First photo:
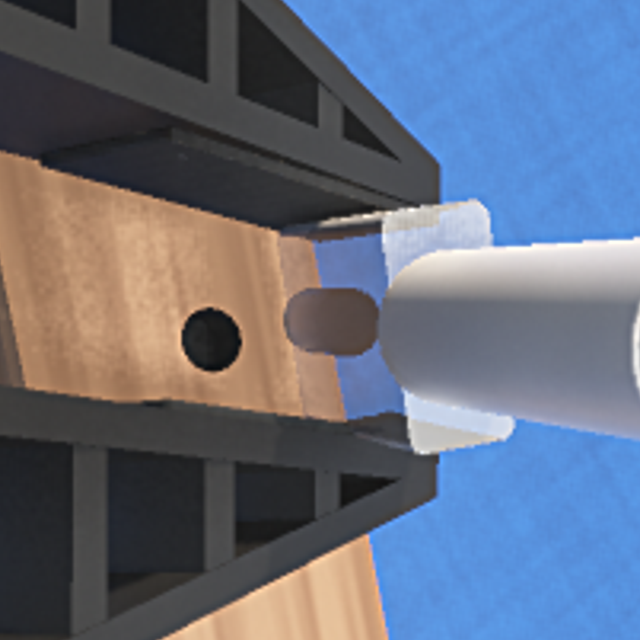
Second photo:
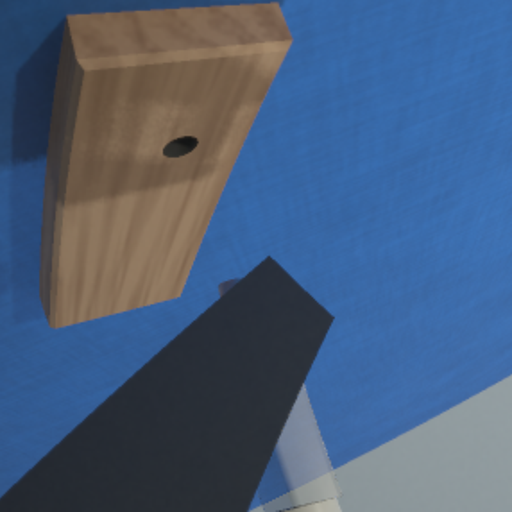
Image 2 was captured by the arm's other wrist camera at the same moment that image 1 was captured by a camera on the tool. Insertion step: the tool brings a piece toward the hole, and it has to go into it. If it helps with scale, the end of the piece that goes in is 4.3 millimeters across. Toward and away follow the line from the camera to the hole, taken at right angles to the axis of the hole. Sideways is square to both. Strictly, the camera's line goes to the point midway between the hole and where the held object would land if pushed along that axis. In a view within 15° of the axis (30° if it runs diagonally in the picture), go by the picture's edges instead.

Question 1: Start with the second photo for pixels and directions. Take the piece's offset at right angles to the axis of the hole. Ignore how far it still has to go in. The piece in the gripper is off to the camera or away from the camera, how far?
Away from the camera, 1.1 mm.
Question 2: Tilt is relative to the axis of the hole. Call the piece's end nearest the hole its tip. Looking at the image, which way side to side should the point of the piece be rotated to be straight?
Left
